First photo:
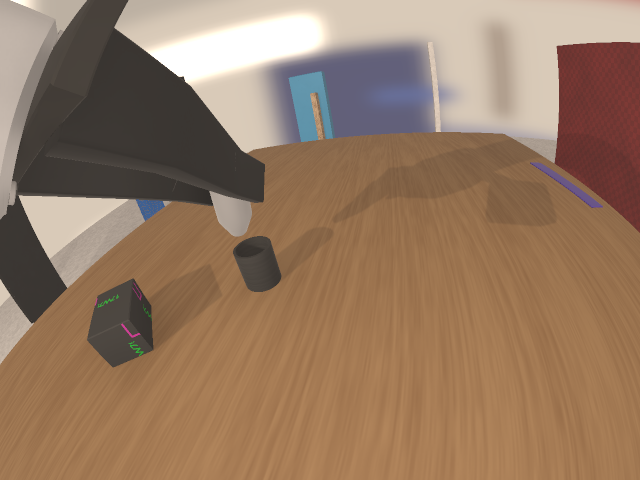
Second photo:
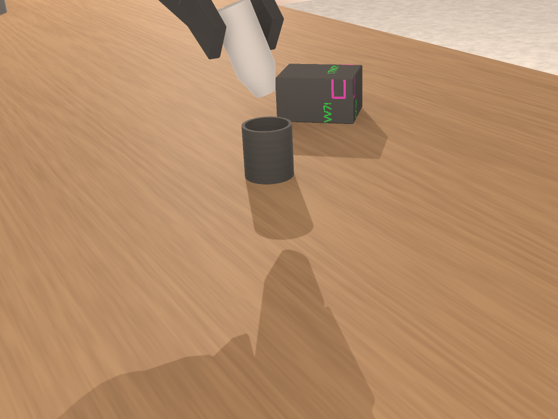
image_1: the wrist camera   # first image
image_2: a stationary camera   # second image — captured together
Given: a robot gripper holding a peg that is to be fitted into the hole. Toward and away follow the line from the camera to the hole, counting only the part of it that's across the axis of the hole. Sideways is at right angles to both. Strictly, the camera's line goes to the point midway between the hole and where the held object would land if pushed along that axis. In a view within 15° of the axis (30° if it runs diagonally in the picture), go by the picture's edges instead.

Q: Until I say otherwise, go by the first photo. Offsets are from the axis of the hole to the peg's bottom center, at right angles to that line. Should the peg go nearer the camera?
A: No
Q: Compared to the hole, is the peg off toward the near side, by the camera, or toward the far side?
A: Toward the near side, 1 mm.
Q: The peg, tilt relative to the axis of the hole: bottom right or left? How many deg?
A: 4 degrees left
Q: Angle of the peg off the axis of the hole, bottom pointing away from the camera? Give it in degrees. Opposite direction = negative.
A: 20
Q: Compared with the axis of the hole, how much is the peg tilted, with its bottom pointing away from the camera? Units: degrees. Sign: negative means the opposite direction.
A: 20
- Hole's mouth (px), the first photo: (251, 246)
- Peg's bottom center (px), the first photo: (238, 230)
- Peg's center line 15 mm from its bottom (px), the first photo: (233, 211)
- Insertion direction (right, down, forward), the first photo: [0.17, 0.85, 0.51]
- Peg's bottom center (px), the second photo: (265, 93)
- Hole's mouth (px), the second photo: (266, 124)
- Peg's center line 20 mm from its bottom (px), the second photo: (250, 54)
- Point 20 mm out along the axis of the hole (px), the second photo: (264, 84)
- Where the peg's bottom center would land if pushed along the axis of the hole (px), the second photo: (267, 121)
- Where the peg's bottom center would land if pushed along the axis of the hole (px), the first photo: (245, 250)
